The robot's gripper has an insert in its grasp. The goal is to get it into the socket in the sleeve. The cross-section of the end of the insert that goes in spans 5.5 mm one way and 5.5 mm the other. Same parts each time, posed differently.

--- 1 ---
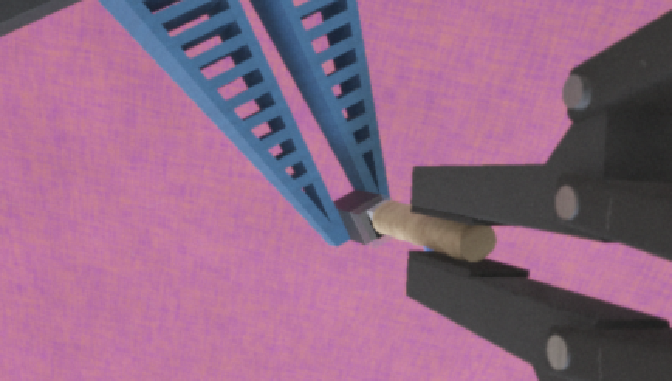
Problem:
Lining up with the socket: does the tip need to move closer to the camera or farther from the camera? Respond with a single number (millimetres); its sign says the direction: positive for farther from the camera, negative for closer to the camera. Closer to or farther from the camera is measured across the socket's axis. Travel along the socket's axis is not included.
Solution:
1.5
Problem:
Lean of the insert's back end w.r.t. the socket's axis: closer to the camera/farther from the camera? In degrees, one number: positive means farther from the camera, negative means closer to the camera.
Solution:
1
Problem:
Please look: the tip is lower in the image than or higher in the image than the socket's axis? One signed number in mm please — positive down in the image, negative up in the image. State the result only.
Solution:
-1.6
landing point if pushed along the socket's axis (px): [379, 214]

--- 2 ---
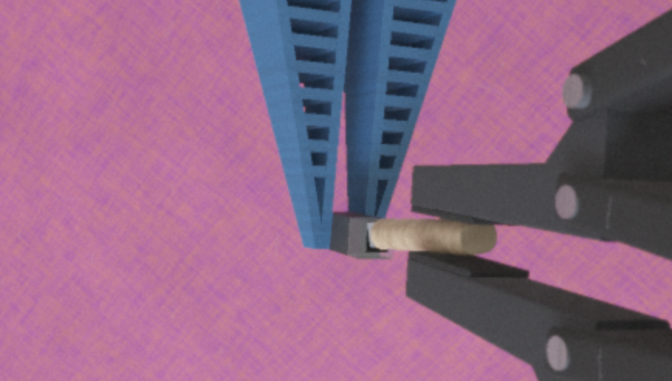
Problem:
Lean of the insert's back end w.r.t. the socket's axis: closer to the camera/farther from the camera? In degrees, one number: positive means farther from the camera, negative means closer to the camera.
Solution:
-6
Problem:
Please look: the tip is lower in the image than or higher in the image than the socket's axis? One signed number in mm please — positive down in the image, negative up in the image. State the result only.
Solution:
-1.6
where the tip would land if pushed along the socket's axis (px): [377, 232]

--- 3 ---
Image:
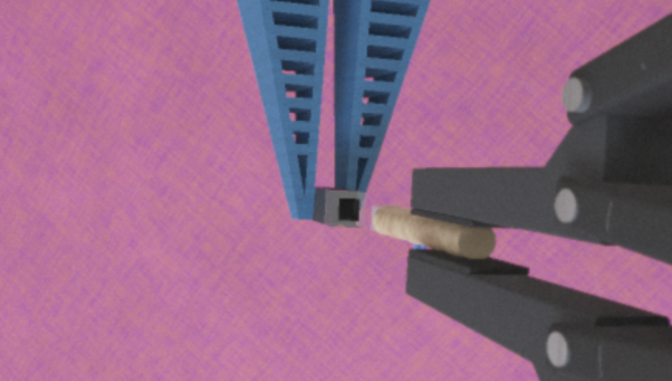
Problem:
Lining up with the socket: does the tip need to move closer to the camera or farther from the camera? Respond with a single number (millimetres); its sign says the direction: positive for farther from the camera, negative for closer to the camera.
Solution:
0.0
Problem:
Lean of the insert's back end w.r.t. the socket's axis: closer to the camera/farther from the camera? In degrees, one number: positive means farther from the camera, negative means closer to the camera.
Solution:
0
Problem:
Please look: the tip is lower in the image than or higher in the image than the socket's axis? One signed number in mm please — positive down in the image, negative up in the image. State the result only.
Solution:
0.0
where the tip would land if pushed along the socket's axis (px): [349, 209]

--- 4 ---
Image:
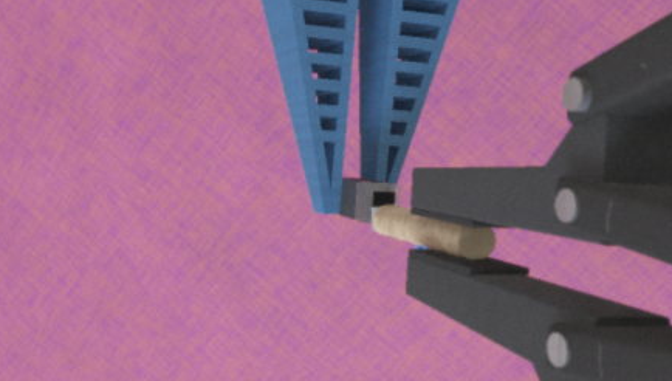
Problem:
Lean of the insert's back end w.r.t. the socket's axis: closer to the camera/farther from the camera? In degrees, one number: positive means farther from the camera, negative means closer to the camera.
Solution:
-3
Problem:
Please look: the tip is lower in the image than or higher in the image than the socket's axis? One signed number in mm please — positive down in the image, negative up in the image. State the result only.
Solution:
3.4
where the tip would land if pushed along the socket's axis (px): [381, 217]

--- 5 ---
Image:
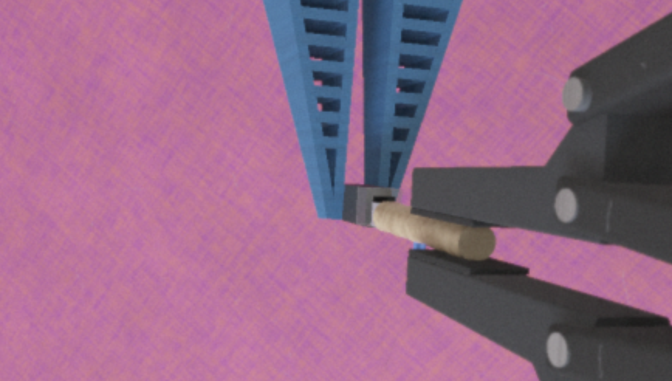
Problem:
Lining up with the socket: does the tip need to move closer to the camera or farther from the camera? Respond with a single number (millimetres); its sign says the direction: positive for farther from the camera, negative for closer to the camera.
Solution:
1.0
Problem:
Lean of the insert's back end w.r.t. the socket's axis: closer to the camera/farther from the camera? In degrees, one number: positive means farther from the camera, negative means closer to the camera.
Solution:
0
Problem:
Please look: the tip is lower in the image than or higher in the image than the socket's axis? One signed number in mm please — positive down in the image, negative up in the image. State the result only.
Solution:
1.5
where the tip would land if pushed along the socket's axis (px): [378, 213]

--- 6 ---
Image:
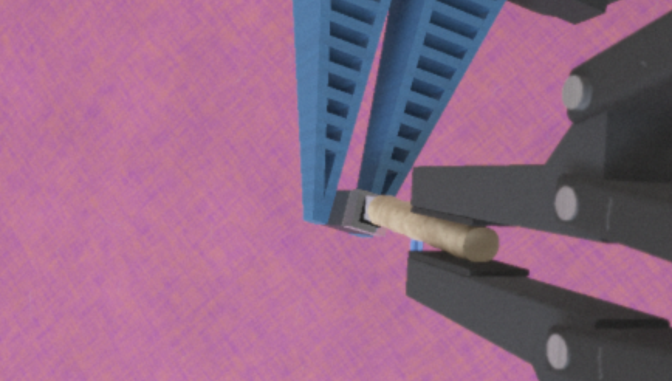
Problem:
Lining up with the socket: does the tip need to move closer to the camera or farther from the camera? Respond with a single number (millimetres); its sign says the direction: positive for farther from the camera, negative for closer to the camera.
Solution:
0.9
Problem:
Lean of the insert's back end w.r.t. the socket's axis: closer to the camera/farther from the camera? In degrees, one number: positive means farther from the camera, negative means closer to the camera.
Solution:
2
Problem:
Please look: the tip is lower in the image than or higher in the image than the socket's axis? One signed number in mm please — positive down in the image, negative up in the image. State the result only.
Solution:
-1.4
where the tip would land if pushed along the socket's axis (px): [369, 207]

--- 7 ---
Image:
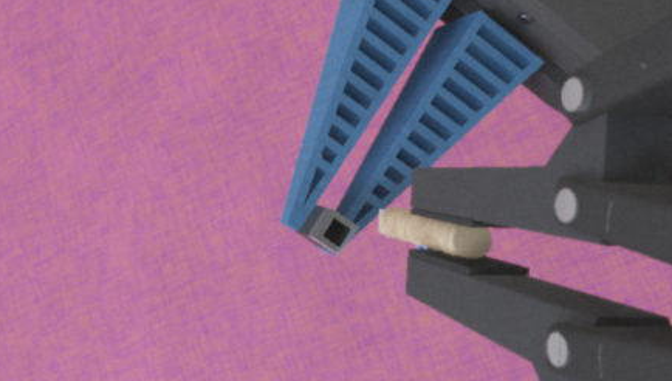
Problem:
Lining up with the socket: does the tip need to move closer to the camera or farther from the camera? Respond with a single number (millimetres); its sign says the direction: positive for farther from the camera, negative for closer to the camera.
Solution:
-1.7
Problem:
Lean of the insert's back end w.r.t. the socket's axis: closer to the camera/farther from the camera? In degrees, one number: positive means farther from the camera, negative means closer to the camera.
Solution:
-3
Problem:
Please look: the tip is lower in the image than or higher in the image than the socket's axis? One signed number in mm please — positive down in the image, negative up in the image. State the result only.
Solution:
-6.6
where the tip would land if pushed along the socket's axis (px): [349, 210]

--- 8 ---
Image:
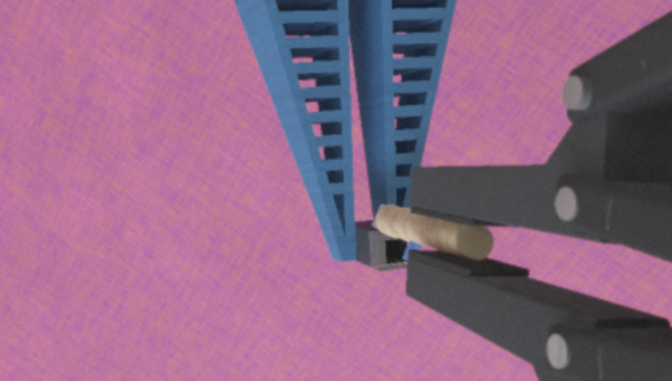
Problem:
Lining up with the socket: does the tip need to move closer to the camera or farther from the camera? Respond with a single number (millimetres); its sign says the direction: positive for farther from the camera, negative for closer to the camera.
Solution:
8.7
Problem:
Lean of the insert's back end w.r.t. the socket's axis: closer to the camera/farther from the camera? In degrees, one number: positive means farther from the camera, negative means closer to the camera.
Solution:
-3
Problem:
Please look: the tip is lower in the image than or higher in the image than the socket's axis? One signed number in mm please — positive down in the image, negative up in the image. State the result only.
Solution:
-6.5
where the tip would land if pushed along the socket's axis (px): [374, 216]
